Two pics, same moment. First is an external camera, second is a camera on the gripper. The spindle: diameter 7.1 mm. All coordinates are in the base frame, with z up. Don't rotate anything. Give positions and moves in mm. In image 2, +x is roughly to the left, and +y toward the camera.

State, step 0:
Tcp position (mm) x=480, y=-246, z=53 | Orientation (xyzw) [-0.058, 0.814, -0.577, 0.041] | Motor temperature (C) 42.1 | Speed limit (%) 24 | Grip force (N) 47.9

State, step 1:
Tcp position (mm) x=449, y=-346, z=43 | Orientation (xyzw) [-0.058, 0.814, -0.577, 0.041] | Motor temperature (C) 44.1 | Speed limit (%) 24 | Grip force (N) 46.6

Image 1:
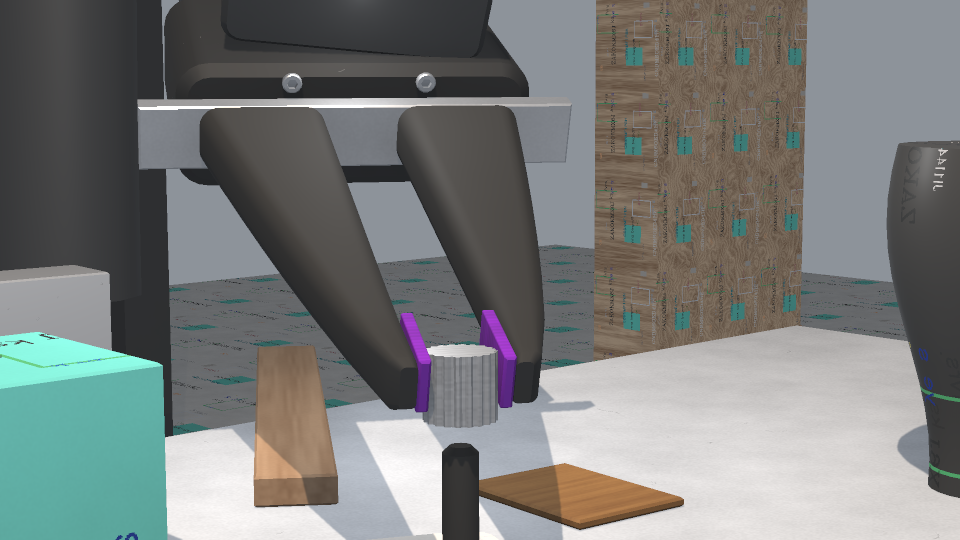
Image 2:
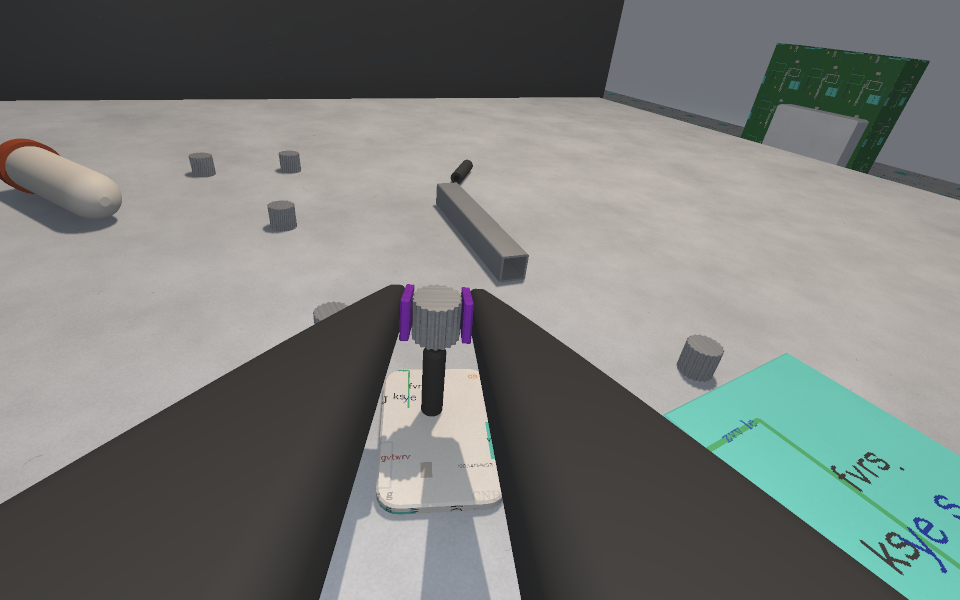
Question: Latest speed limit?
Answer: 24%

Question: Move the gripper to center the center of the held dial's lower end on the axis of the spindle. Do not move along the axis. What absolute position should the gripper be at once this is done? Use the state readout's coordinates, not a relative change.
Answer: x=449, y=-346, z=43

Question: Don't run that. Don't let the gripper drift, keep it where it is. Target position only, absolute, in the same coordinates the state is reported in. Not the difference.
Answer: x=449, y=-346, z=43

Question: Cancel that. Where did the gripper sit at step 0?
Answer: x=480, y=-246, z=53
